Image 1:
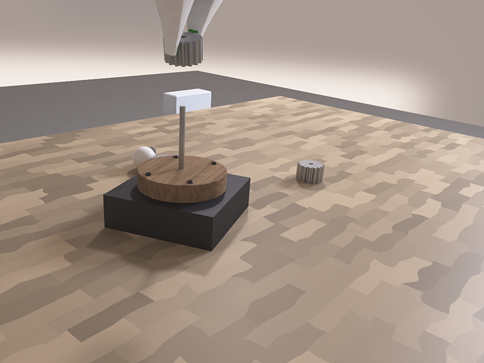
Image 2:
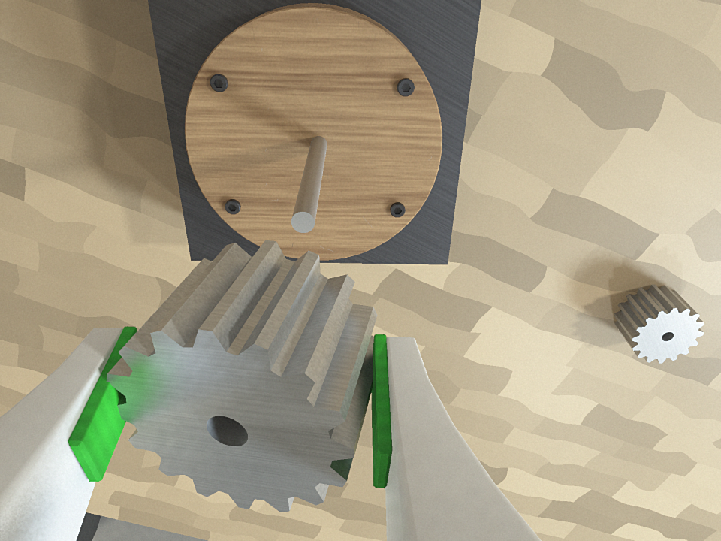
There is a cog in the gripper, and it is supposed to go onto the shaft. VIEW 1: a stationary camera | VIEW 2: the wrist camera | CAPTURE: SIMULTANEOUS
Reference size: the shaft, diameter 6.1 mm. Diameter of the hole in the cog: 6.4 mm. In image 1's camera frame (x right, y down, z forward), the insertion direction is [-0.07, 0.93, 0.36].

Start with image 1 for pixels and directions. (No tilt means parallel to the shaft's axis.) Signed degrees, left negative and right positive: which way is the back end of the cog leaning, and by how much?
-3°
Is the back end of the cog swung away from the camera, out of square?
No
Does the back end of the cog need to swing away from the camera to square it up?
Yes
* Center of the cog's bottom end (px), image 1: (183, 60)
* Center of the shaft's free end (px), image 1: (182, 106)
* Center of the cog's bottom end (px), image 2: (281, 330)
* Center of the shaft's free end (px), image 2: (303, 222)
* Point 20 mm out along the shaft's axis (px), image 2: (295, 261)
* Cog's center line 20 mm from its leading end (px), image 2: (236, 414)
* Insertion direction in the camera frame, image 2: [-0.01, -0.51, 0.86]
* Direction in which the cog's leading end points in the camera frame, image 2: [0.21, -0.53, 0.82]
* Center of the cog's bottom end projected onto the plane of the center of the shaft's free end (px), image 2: (303, 222)
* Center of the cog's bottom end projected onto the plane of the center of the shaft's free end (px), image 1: (182, 106)
